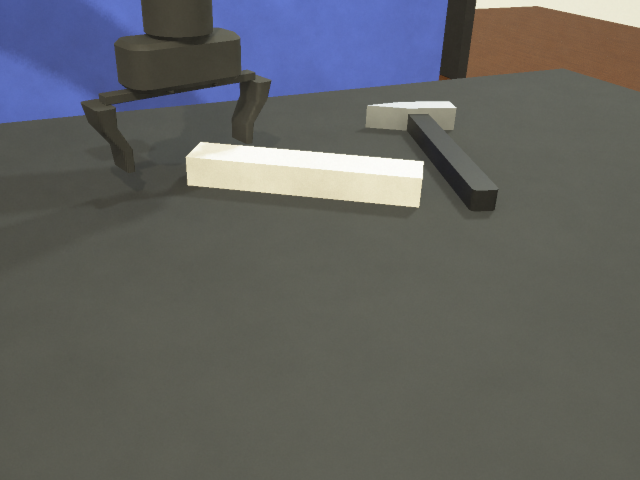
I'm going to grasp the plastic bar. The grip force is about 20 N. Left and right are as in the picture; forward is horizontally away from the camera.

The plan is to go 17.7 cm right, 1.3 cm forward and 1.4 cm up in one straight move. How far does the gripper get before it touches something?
All the way
